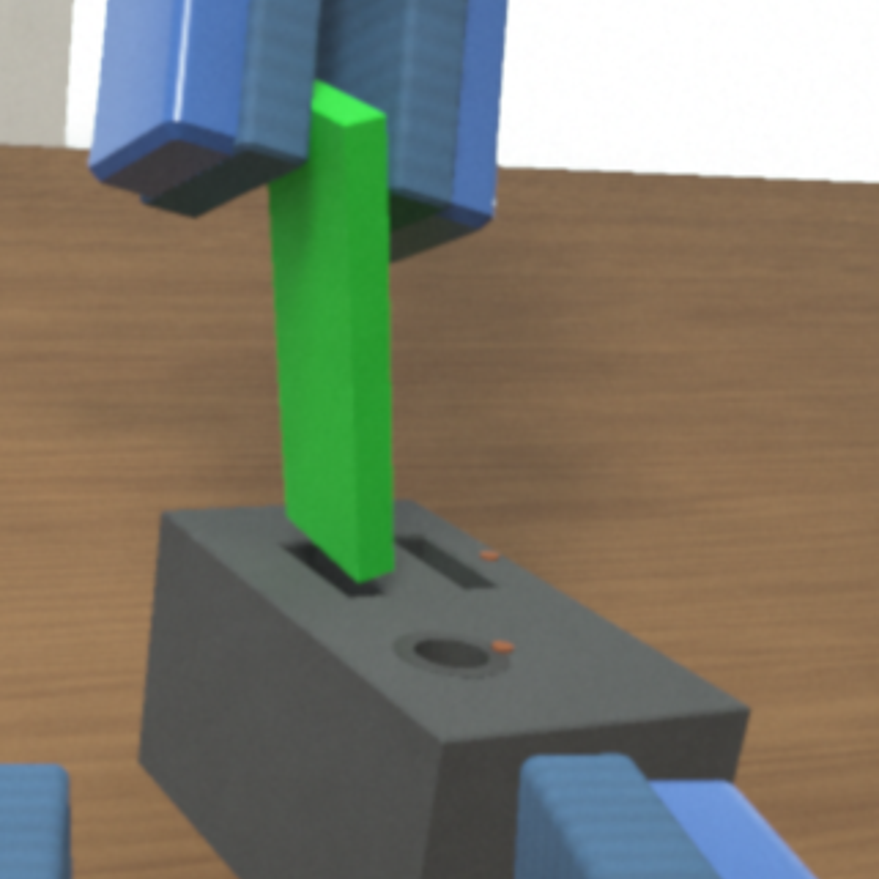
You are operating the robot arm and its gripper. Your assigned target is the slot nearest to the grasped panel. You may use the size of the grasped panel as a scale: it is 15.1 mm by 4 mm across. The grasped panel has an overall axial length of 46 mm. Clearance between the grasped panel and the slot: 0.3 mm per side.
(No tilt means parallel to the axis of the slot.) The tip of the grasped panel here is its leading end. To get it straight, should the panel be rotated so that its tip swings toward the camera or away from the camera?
Toward the camera

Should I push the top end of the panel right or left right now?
Right

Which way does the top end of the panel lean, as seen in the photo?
Left
